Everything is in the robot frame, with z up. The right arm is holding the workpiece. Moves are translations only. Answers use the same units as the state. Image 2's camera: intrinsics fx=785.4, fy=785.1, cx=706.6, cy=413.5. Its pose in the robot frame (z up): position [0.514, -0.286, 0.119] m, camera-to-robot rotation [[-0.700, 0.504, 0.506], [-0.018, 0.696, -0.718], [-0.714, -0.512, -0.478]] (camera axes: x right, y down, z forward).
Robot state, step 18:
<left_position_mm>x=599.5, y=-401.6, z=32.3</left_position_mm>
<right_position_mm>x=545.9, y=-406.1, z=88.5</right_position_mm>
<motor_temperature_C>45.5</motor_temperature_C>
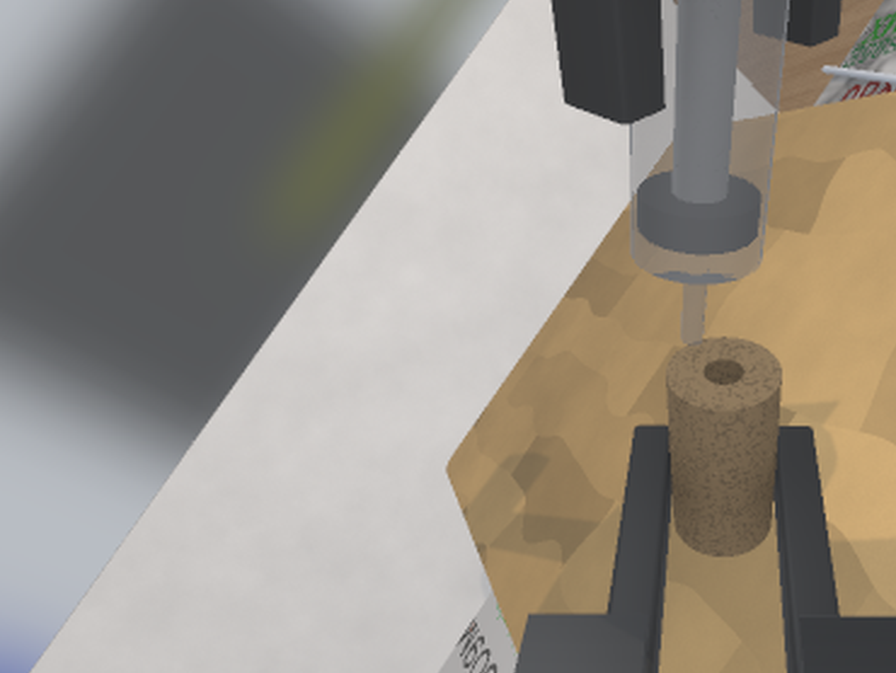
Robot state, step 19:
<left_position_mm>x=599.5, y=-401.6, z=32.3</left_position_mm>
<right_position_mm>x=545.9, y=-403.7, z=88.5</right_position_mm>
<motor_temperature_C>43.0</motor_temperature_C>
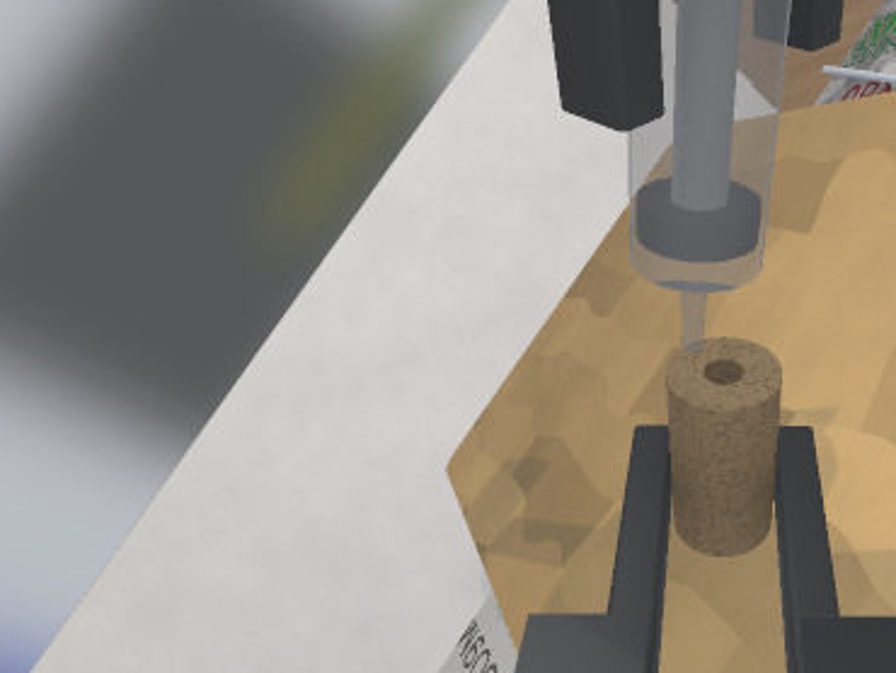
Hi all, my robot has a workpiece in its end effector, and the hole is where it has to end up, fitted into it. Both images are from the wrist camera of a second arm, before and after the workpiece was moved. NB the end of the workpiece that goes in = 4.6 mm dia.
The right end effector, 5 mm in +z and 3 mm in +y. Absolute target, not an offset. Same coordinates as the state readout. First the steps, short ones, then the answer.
Now at x=545.9, y=-403.7, z=88.5
Move by x=0.0, y=3.0, z=5.0
x: 545.9 + 0.0 = 545.9
y: -403.7 + 3.0 = -400.7
z: 88.5 + 5.0 = 93.5
Answer: x=545.9, y=-400.7, z=93.5
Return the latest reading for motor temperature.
43.0 C
